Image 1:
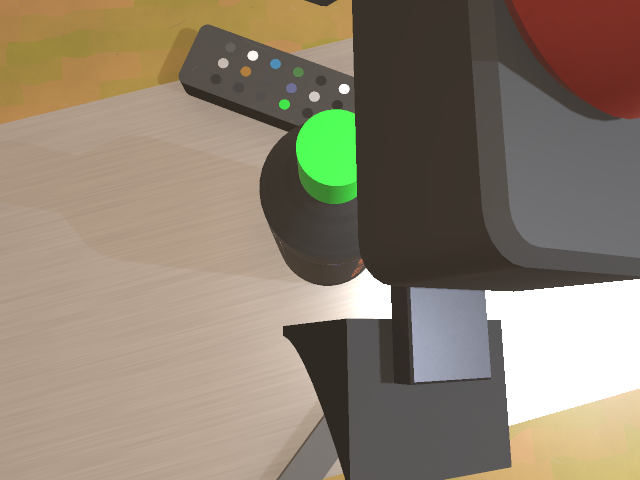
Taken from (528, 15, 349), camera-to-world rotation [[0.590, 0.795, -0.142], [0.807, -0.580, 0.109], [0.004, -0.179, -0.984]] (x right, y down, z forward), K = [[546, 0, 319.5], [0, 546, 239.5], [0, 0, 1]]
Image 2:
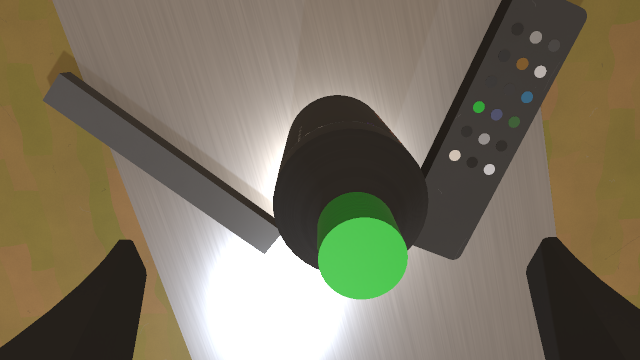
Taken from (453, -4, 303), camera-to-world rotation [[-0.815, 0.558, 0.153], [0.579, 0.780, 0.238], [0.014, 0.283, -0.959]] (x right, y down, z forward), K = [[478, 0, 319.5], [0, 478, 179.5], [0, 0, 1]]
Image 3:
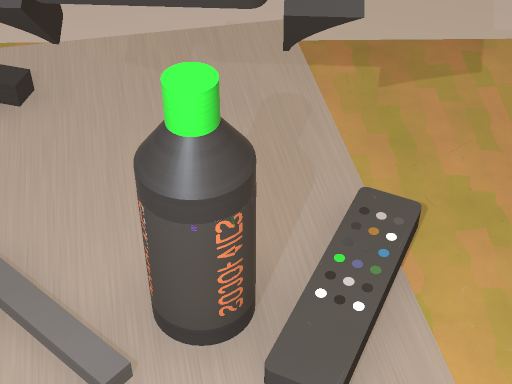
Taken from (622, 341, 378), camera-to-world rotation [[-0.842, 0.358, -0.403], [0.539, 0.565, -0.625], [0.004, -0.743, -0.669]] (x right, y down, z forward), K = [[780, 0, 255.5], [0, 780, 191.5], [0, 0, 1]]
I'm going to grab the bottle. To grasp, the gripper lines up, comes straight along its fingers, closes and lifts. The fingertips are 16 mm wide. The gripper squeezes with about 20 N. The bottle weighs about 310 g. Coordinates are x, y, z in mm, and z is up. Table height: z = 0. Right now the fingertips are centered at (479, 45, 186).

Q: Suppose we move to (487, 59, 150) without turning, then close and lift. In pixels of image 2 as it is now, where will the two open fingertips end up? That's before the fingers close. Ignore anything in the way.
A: (185, 250) and (488, 248)

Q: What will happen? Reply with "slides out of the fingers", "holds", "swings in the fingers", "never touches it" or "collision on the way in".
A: holds

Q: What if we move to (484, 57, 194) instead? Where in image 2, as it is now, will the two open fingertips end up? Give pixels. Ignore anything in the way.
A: (146, 312) and (556, 309)

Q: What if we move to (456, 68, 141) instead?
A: (274, 213) and (565, 212)

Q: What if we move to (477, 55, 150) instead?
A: (200, 226) and (508, 224)

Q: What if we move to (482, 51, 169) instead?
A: (166, 248) and (511, 246)

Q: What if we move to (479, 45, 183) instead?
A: (143, 251) and (530, 249)

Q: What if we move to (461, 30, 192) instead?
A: (144, 176) and (581, 175)
